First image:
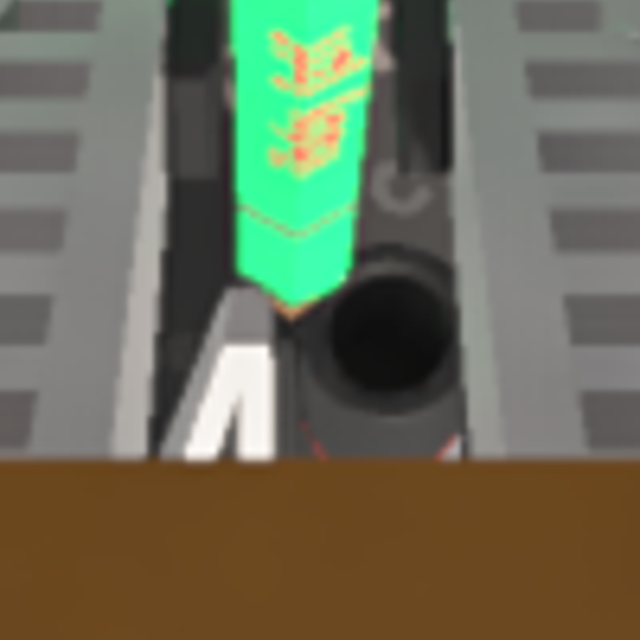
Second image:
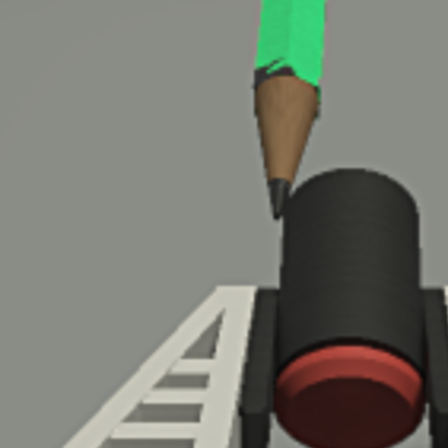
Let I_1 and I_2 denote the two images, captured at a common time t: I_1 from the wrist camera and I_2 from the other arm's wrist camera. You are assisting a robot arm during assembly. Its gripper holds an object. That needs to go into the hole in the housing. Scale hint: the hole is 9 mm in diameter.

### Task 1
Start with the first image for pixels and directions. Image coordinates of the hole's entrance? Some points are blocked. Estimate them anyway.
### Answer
(390, 330)

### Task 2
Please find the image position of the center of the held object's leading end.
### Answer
(290, 313)

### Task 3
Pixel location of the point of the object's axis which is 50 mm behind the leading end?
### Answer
(299, 107)

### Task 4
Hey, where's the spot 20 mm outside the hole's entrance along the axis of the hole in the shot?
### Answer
(397, 261)

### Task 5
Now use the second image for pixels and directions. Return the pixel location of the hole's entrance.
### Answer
(351, 216)

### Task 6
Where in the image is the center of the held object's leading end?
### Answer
(277, 217)

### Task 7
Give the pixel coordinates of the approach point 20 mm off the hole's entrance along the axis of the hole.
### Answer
(352, 89)

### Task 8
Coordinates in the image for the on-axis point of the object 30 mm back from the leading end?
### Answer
(292, 36)

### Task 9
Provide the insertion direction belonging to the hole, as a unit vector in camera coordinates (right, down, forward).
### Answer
[-0.01, 0.73, -0.68]

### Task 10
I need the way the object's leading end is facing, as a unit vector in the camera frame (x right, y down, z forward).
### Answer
[-0.02, 0.73, -0.68]

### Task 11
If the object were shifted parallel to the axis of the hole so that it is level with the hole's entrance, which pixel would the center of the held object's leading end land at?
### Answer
(276, 223)

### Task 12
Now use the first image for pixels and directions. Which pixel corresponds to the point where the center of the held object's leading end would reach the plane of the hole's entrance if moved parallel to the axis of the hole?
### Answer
(290, 316)

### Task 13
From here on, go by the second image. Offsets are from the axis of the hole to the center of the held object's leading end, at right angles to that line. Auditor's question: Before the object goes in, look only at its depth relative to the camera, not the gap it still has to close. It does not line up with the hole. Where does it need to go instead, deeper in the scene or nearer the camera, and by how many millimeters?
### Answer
Nearer the camera, 1.2 mm

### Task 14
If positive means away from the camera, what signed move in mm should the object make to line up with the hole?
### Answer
-1.2 mm

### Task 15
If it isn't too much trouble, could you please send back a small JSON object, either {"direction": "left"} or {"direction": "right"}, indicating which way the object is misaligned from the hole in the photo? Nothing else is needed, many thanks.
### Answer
{"direction": "left"}

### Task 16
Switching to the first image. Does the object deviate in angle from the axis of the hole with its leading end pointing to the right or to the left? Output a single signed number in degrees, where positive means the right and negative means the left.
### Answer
-0.9
